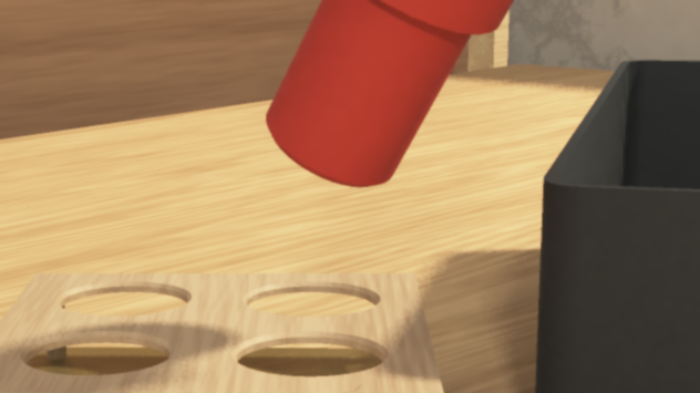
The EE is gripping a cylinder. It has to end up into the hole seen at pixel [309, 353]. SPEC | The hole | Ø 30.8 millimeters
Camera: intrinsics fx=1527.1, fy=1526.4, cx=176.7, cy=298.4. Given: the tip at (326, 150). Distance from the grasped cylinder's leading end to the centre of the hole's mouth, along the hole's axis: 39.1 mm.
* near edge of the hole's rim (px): (309, 375)
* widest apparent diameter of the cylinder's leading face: 122 px
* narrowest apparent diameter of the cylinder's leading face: 52 px
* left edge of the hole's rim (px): (236, 352)
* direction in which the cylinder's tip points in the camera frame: [-0.37, 0.76, 0.54]
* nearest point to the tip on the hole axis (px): (309, 168)
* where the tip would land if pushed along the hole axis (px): (326, 324)
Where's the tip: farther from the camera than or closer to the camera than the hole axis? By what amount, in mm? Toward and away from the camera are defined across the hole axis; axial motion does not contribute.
farther, 22 mm
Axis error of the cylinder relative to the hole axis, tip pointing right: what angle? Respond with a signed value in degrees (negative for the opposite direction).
-25
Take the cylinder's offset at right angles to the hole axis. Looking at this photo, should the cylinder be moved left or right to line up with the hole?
It should be moved left.
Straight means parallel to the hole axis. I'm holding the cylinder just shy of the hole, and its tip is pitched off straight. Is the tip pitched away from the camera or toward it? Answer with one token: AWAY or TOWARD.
AWAY
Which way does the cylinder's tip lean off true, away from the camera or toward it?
Away
